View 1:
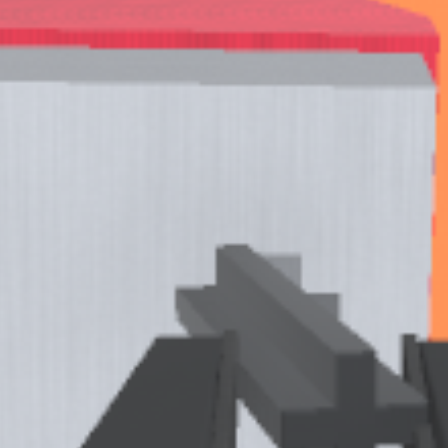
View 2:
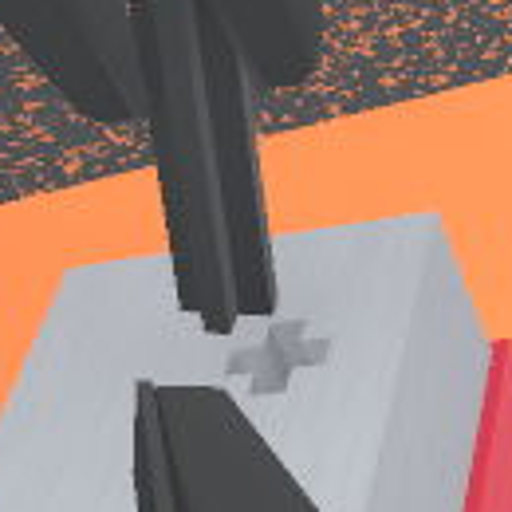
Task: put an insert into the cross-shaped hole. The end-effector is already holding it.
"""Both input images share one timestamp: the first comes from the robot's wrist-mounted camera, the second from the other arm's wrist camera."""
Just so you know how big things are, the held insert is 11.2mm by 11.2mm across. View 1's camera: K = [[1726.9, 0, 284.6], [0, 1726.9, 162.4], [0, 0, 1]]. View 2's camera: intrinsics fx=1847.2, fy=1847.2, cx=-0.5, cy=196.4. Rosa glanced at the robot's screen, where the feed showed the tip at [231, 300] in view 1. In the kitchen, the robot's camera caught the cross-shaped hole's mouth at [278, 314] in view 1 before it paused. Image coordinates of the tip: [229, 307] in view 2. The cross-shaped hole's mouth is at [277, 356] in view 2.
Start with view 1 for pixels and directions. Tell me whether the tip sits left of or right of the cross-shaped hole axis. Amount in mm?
4.9 mm left

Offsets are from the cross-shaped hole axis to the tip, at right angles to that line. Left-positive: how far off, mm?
4.9 mm

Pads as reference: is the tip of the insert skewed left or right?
left

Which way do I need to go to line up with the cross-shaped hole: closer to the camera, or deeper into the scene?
Deeper into the scene.

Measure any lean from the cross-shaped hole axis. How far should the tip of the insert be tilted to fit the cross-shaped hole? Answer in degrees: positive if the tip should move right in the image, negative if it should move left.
+12°

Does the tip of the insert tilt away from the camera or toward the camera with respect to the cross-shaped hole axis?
away

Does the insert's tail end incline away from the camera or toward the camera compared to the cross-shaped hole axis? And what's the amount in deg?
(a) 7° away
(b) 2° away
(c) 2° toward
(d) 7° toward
d
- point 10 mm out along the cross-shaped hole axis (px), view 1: [277, 345]
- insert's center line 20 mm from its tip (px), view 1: [273, 342]
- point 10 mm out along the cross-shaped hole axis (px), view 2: [247, 292]
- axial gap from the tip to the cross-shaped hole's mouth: 5.7 mm
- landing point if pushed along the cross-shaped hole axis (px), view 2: [246, 343]
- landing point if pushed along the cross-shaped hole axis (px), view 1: [233, 283]

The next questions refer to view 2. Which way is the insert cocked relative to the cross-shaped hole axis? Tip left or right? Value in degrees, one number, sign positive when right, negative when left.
-14

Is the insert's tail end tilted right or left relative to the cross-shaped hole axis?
right
